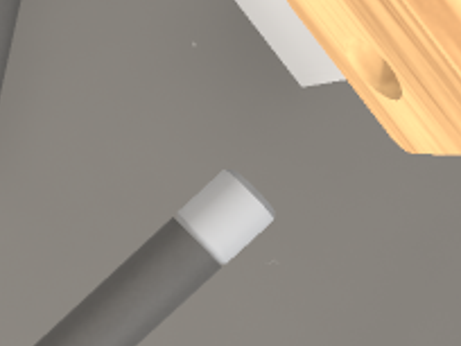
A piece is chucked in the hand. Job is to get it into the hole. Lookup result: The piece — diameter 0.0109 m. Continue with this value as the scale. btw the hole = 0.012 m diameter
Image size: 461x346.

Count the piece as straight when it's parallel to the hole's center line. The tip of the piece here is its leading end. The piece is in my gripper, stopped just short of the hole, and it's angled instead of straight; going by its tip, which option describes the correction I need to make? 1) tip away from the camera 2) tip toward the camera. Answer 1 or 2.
1

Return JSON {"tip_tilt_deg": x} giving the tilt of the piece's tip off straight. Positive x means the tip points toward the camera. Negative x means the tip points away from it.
{"tip_tilt_deg": 6}

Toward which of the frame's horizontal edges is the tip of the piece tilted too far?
Toward the top edge

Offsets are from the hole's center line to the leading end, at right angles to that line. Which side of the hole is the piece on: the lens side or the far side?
the far side

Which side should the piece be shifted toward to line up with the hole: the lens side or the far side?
the lens side

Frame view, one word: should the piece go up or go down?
up

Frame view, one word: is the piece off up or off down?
down

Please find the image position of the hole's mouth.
(372, 68)

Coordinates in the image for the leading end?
(253, 190)

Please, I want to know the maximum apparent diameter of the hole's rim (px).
82 px

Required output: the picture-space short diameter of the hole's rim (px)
28 px

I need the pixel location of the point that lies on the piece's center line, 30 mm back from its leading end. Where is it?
(112, 319)

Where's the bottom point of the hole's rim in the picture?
(399, 99)

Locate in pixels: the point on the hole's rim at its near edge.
(383, 58)

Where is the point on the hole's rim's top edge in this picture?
(345, 37)

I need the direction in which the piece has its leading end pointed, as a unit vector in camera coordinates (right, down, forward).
[0.72, -0.69, -0.08]

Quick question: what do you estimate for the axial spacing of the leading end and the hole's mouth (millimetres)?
23 mm

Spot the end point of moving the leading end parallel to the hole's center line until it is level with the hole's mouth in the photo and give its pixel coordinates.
(369, 100)
